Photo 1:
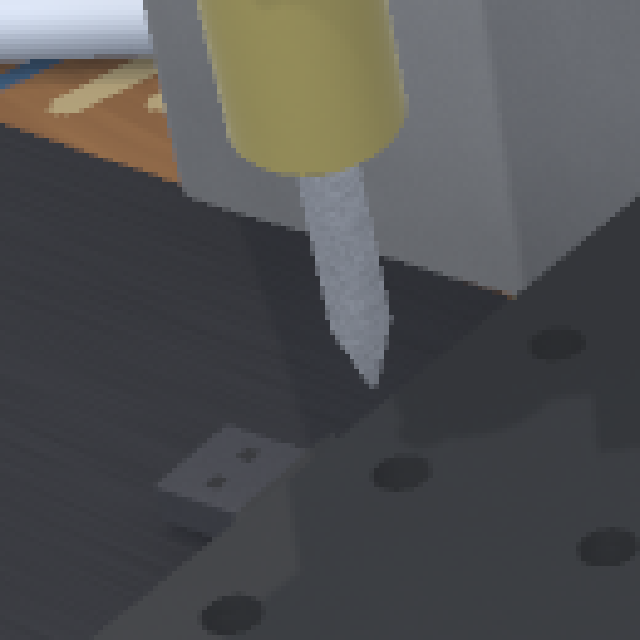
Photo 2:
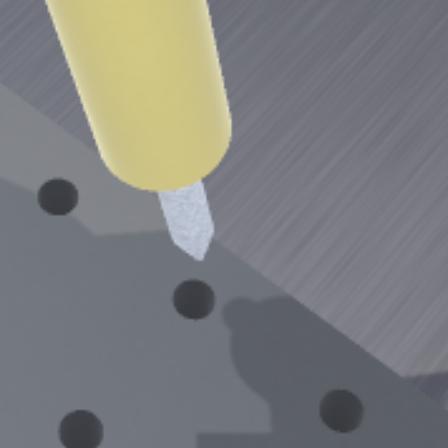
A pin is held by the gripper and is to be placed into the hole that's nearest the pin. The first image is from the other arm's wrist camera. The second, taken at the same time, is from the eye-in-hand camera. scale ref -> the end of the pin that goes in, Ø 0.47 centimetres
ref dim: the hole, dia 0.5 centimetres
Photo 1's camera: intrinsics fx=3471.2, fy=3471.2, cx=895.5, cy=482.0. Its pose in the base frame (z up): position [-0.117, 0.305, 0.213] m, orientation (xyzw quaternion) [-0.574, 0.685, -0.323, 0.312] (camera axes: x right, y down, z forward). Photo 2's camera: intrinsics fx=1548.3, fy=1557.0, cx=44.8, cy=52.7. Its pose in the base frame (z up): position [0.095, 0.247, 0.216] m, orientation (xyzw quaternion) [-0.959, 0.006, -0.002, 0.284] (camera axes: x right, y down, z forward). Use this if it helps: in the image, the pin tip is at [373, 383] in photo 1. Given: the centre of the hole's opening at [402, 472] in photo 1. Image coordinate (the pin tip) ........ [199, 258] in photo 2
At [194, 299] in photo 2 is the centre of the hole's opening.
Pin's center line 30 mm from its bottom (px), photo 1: [313, 101]
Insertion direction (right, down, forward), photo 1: [0.06, 0.80, 0.60]
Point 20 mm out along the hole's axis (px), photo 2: [209, 221]
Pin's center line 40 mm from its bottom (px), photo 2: [146, 69]
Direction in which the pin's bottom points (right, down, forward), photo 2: [0.20, 0.54, 0.82]
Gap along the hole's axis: 0.0090 m
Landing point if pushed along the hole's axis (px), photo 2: [193, 291]
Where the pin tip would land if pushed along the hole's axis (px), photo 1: [389, 474]

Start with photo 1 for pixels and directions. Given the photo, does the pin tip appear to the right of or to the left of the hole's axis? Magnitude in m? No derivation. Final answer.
Left, 0.0010 m

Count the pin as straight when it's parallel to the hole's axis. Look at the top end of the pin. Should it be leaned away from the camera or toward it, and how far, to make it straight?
Away from the camera, 12 degrees
